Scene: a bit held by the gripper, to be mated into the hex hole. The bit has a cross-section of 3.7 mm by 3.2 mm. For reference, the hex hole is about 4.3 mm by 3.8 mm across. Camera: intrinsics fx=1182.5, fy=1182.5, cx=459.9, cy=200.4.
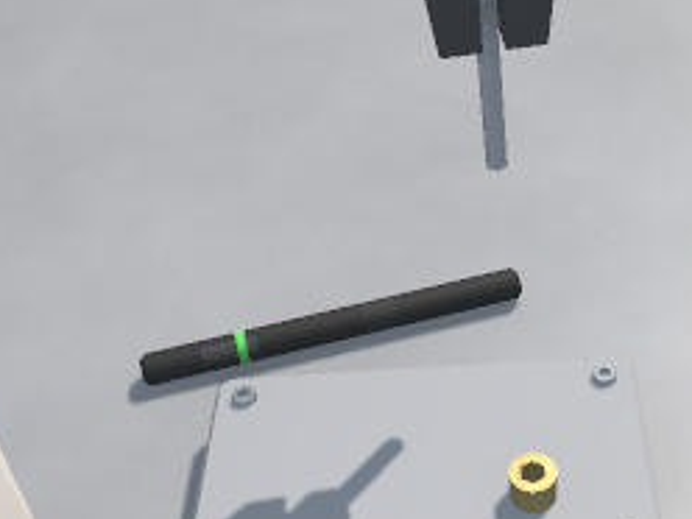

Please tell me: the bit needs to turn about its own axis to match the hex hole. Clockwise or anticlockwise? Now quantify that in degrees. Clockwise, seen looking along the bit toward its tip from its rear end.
Hard to tell from this view: somewhere between 36° clockwise and 2° clockwise. A closer look or another angle would help.
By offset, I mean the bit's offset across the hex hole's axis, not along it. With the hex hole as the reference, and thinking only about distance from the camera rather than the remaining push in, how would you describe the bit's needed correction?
Closer to the camera
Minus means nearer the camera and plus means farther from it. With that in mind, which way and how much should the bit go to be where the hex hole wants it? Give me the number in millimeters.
-35.6 mm
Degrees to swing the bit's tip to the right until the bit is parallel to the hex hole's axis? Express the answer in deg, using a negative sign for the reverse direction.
-1
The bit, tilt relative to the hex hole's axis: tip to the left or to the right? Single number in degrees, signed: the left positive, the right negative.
-1
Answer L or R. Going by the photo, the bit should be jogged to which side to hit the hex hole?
R
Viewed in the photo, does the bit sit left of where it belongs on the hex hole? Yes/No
Yes
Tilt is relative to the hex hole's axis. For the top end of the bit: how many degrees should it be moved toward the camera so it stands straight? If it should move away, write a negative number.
-2°
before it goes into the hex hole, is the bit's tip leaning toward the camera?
no
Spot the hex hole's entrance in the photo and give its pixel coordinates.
[532, 472]
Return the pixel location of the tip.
[496, 165]
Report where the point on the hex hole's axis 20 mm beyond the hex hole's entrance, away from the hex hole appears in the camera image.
[528, 384]
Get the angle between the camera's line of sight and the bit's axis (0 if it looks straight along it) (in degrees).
51
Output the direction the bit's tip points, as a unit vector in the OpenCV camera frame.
[0.08, 0.75, 0.65]
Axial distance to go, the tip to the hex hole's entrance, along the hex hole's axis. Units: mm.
32.7 mm
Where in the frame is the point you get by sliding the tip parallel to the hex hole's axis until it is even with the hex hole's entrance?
[505, 310]
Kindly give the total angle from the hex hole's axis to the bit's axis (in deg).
2
